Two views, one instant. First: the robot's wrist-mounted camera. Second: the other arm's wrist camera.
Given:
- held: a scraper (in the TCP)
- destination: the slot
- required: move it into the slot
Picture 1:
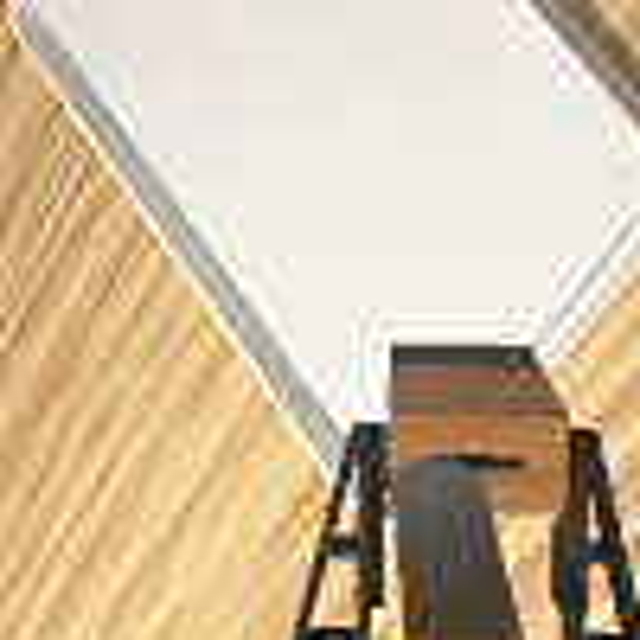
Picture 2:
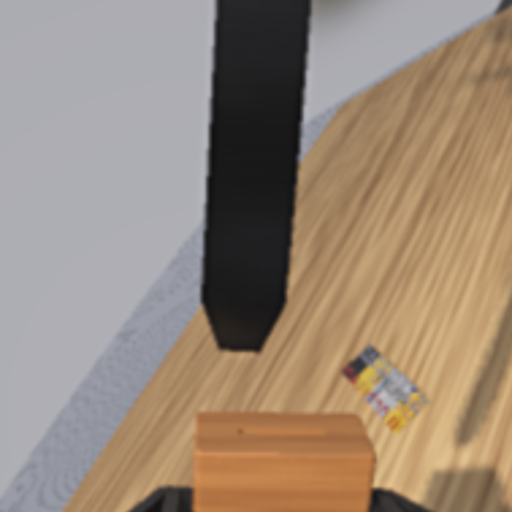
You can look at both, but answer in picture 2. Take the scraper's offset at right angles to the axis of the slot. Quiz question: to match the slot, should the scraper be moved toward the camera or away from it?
Toward it
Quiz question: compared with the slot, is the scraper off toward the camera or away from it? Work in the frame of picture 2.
Away from it
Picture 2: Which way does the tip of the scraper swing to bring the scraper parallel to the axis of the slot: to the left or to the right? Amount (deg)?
right, 2.3°
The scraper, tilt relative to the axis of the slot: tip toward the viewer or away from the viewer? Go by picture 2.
away
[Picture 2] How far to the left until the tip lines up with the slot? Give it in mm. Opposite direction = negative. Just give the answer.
-7.2
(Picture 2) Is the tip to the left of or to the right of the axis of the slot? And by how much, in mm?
left, 7.2 mm
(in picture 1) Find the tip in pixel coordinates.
(433, 460)
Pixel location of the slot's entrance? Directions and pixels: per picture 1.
(477, 462)
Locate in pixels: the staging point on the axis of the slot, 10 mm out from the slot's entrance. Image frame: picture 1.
(480, 476)
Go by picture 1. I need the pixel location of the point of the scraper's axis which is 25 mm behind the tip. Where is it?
(442, 516)
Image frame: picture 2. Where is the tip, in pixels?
(239, 351)
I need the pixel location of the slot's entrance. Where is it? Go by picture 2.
(282, 431)
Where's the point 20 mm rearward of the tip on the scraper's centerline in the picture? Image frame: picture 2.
(249, 223)
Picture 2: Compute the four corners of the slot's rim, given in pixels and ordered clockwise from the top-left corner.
(238, 427), (325, 429), (327, 435), (238, 433)
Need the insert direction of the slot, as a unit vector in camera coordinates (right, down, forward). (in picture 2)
[-0.02, 0.92, 0.40]
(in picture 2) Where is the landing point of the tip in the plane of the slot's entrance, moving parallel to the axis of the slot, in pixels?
(237, 423)
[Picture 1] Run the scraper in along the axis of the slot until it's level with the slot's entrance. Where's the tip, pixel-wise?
(431, 443)
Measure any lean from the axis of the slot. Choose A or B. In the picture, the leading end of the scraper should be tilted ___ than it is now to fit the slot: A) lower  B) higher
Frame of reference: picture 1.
A
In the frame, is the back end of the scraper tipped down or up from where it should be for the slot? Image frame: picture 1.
down
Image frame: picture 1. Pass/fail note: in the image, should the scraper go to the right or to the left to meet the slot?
To the right
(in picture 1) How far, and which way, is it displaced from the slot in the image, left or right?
6.9 mm left
